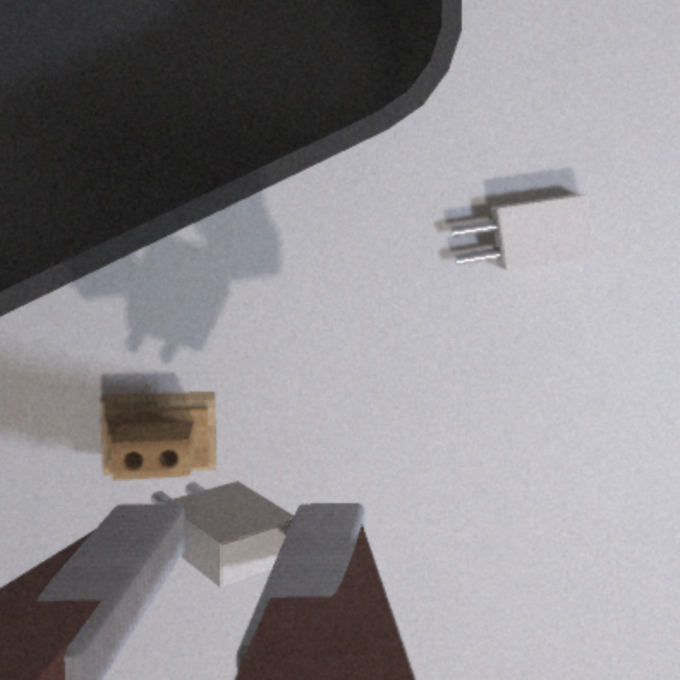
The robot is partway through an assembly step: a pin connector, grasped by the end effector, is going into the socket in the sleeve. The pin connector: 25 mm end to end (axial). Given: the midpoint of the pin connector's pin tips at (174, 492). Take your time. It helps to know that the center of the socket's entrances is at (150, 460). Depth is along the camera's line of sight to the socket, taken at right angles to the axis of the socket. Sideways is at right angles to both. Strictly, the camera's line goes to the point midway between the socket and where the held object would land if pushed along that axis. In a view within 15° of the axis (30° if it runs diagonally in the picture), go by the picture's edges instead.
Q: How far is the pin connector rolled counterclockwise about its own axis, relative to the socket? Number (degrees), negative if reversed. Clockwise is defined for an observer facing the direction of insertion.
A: 0

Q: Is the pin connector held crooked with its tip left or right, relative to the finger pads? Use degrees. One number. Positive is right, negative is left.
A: -41

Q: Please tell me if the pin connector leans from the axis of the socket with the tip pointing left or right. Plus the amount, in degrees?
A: left, 30°

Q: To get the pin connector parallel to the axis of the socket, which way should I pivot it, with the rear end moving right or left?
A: left
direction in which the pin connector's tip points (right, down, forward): [-0.73, -0.16, 0.66]
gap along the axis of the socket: 11.2 mm
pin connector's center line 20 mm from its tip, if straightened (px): (156, 554)
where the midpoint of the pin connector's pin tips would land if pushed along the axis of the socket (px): (183, 464)
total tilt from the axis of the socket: 31°
